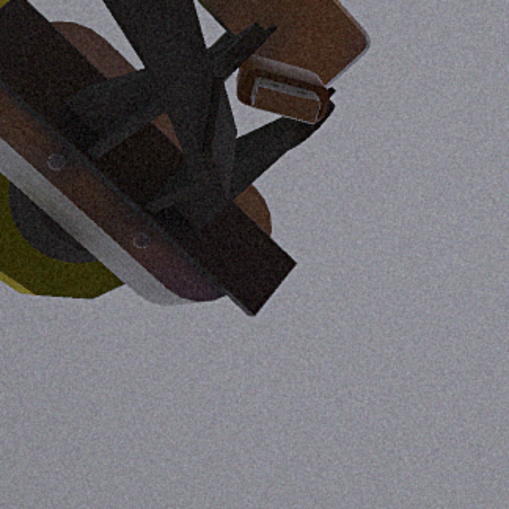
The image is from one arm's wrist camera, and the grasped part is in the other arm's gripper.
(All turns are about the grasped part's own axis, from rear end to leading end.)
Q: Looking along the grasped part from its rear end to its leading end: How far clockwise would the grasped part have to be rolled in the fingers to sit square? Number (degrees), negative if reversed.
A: -31
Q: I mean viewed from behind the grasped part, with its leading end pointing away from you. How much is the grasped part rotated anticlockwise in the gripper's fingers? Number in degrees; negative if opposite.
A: -31
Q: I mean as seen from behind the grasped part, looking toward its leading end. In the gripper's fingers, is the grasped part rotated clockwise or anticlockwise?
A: clockwise
